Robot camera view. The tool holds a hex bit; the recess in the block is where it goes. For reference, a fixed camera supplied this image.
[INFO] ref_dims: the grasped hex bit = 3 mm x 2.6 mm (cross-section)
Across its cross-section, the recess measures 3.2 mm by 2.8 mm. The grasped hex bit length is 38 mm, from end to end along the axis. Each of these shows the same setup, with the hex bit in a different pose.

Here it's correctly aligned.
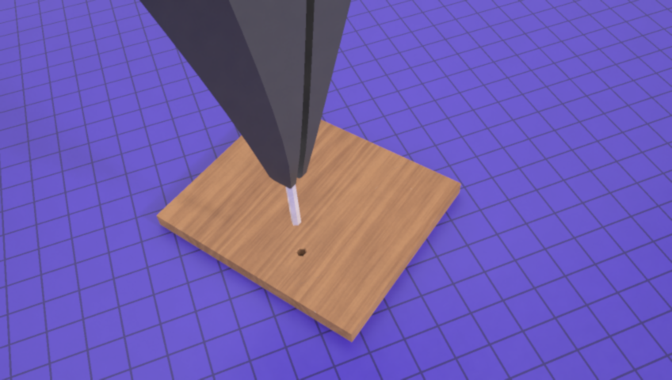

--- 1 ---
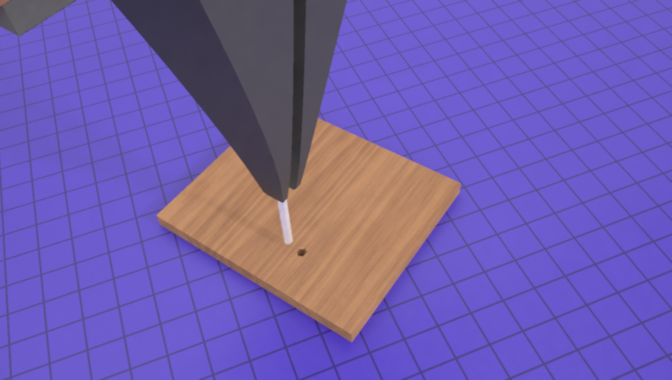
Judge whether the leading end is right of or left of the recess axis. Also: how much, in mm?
left, 3.6 mm

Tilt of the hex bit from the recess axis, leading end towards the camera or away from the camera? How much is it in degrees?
towards, 10 degrees
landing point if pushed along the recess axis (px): [289, 245]

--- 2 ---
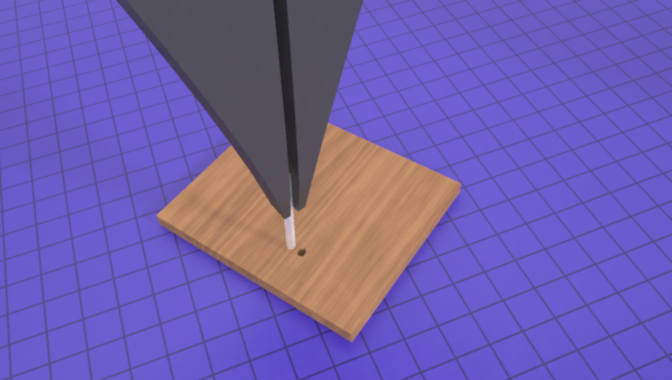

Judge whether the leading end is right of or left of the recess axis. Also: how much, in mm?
left, 3.0 mm

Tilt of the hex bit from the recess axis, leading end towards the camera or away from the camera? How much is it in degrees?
away, 3 degrees
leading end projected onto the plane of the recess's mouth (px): [291, 248]
